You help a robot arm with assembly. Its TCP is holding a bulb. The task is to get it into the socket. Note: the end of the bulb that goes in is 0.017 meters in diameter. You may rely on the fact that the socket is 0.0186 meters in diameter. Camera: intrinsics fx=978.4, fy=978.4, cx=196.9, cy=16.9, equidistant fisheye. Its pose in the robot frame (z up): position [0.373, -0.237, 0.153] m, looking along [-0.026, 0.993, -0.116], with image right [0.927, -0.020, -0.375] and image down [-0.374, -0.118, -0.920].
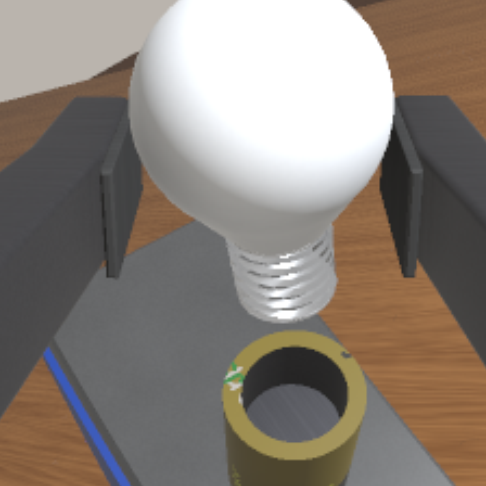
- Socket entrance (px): (294, 393)
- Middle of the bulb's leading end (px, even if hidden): (286, 286)
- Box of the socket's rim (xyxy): [241, 346, 348, 442]
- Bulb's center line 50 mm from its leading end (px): (251, 36)
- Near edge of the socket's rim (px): (291, 442)
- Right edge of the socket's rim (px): (348, 396)
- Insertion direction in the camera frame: [0.05, 0.71, 0.70]
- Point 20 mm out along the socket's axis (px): (299, 343)
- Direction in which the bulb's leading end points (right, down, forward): [0.15, 0.83, 0.53]
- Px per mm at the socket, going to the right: 5.8
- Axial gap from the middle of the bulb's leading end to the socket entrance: 17 mm
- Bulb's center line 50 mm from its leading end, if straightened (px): (295, 87)
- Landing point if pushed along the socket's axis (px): (284, 333)
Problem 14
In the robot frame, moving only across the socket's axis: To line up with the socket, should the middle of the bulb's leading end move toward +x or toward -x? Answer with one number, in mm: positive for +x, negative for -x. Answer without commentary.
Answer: -2
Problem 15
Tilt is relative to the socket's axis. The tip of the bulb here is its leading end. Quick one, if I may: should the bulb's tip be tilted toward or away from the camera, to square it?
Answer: Away
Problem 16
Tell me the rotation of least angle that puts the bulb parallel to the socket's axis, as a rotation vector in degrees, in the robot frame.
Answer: [13, 4, -1]
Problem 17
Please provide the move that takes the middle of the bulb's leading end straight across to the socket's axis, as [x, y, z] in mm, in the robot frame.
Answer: [-1.7, -9.4, -7.1]
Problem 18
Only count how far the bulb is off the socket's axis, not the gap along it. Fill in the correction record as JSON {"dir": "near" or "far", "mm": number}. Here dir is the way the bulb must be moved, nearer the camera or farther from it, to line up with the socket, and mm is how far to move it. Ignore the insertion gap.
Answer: {"dir": "near", "mm": 12}
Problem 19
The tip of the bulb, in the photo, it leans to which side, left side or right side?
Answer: right
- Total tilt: 13 degrees
